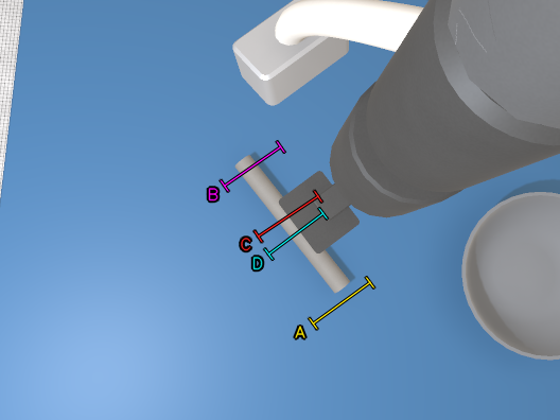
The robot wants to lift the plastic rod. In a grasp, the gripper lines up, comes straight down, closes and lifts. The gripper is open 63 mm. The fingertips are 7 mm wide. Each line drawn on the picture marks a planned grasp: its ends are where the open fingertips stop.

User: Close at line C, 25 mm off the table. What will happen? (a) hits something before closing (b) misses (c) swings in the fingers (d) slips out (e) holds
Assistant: b
